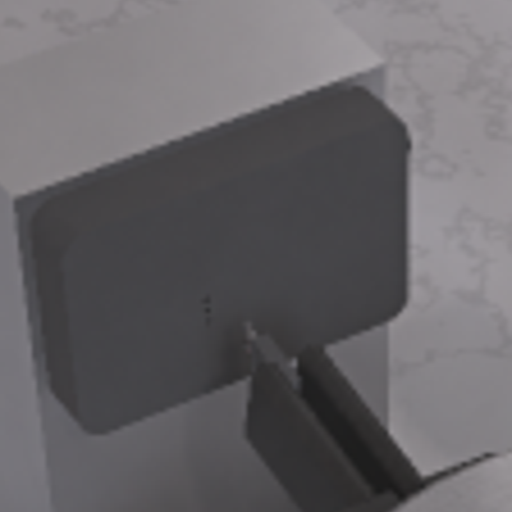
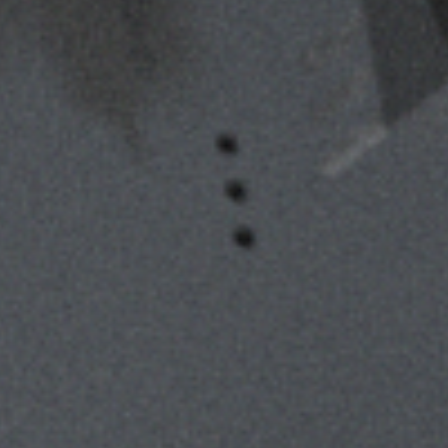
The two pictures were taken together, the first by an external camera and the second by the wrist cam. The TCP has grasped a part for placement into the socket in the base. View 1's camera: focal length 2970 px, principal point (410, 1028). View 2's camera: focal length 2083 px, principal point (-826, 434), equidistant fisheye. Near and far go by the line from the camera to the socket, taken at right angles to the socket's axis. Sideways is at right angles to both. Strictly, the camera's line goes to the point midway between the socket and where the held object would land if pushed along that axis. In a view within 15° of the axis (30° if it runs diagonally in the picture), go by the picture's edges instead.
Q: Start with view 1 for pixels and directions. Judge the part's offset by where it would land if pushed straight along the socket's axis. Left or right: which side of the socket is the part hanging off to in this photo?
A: right
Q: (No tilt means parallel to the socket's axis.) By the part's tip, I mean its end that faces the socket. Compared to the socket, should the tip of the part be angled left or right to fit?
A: Left.
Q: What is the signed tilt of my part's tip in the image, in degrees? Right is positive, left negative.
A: 5.7°
